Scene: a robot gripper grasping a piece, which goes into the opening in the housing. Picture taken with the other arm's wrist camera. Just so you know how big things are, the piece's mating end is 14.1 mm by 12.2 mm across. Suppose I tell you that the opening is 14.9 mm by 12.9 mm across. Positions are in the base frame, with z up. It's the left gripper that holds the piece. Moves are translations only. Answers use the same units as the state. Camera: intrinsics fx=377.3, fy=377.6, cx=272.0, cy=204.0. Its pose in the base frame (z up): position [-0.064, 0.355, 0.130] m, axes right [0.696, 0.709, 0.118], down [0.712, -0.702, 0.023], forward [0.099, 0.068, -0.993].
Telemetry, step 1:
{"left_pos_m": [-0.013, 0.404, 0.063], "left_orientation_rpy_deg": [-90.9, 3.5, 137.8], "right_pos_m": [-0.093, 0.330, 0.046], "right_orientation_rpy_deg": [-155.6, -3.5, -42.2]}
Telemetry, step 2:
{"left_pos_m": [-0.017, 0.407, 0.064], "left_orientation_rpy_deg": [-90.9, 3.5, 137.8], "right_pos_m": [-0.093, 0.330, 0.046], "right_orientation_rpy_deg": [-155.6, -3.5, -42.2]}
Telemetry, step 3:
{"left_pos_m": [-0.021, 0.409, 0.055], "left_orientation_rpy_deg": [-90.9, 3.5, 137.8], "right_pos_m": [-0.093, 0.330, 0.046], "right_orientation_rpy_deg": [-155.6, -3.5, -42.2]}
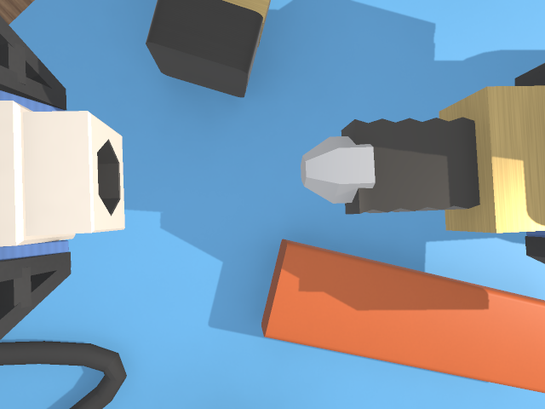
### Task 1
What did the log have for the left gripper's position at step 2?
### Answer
[-0.017, 0.407, 0.064]

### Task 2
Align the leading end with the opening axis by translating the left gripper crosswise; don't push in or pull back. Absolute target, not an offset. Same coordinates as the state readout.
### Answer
[-0.021, 0.409, 0.055]
